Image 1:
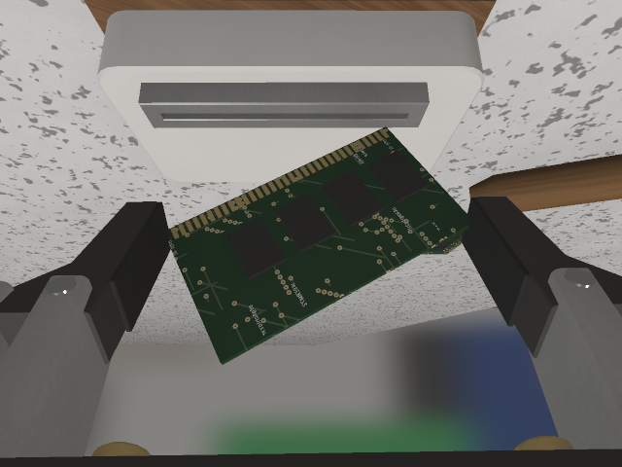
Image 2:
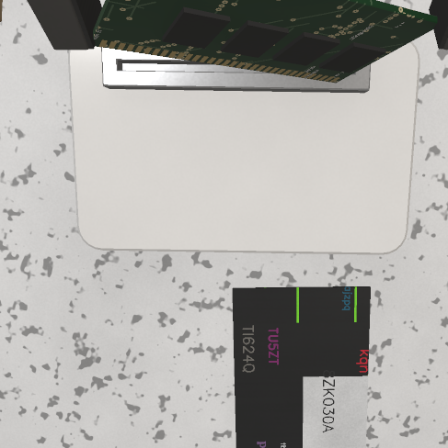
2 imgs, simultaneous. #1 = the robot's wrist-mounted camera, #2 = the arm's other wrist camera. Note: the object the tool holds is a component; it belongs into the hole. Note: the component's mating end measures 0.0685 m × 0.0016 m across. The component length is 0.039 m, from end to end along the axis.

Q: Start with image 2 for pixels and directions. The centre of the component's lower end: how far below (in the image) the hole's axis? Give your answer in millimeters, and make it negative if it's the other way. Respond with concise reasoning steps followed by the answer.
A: Leading end at [228, 63], hole at [236, 66]
Gap along the axis ≈ 17.8 mm
Pushed straight in, it lands at [232, 74]
Its miss has a component of 7.9 px toward the bottom of the picture
Scale that way ≈ 3.58 px/mm
Offset = 7.9 / 3.58 = 2.2 mm
So: 2.2

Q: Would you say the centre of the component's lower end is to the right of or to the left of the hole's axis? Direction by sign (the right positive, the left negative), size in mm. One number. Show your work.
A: Leading end at [228, 63], hole at [236, 66]
Gap along the axis ≈ 17.8 mm
Pushed straight in, it lands at [232, 74]
Its miss has a component of 3.7 px to the left
Scale that way ≈ 3.41 px/mm
Offset = 3.7 / 3.41 = 1.1 mm
So: -1.1

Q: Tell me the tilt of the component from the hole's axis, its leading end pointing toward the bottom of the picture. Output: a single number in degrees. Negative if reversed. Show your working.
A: Leading end at [228, 63]
30 mm back along its center line: [290, 8]
If it were straight, that would be at [218, 36]
The difference has a component of 33.7 px toward the top of the picture
At about 5.33 px/mm, that's 33.7 / 5.33 = 6.3 mm
Its back end leans asin(6.3 / 30) = 12° that way, so its leading end points toward the bottom of the picture
So: 12

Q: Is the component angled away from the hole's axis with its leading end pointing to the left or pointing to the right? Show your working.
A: Leading end at [228, 63]
30 mm back along its center line: [290, 8]
If it were straight, that would be at [218, 36]
The difference has a component of 71.8 px to the right
At about 5.0 px/mm, that's 71.8 / 5.0 = 14.4 mm
Its back end leans asin(14.4 / 30) = 29° that way, so its leading end points to the left
So: left

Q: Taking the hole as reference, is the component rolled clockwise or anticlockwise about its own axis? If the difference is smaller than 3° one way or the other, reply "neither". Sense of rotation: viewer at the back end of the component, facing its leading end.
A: neither
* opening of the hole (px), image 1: [285, 116]
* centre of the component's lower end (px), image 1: [281, 177]
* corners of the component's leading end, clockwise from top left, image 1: [167, 228], [381, 127], [381, 131], [170, 231]
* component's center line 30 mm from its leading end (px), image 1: [337, 260]
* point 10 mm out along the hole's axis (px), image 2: [234, 60]
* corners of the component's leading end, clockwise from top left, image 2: [95, 39], [331, 77], [331, 82], [96, 46]
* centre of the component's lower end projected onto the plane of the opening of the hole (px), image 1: [282, 121]

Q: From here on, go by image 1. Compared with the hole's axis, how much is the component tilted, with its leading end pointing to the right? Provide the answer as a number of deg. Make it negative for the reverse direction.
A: -28
